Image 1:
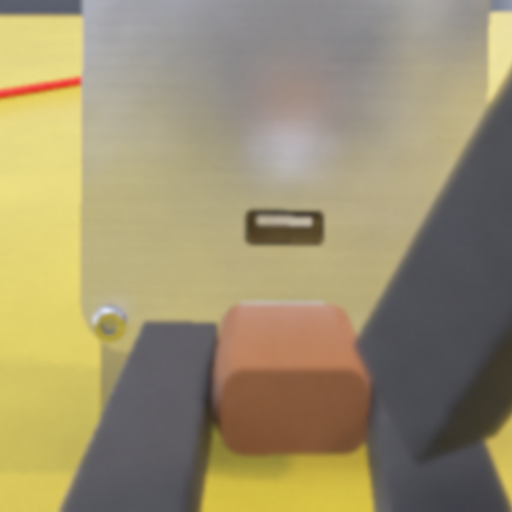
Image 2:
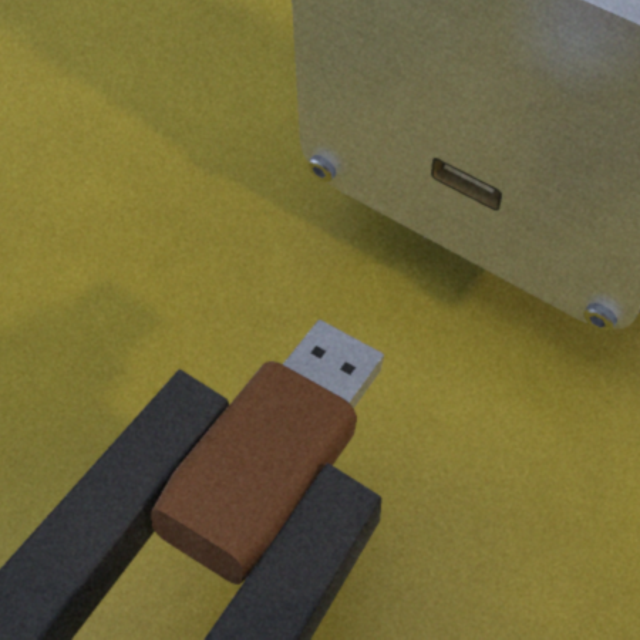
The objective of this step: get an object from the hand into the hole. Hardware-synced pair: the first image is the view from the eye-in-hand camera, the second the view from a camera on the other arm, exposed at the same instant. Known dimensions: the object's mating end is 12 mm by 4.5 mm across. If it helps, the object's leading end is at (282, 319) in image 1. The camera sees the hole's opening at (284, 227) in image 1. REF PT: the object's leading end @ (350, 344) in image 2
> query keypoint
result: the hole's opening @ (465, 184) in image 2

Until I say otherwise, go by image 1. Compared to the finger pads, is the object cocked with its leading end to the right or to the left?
Left
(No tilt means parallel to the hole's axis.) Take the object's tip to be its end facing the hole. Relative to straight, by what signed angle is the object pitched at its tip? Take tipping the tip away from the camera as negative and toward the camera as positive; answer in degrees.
-11.3°
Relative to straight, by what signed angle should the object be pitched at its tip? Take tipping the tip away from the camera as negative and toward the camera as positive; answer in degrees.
+11.3°
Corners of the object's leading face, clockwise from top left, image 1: (239, 302), (325, 302), (325, 336), (238, 336)
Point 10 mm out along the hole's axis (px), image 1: (283, 248)
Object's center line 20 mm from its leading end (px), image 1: (287, 357)
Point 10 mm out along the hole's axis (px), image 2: (436, 224)
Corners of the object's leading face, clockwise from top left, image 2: (319, 318), (385, 353), (381, 370), (316, 335)
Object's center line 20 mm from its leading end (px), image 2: (281, 435)
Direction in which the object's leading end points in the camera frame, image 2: [0.50, -0.59, 0.64]
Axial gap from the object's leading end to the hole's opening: 36.8 mm
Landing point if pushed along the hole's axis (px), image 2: (466, 185)
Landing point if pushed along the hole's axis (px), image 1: (285, 229)
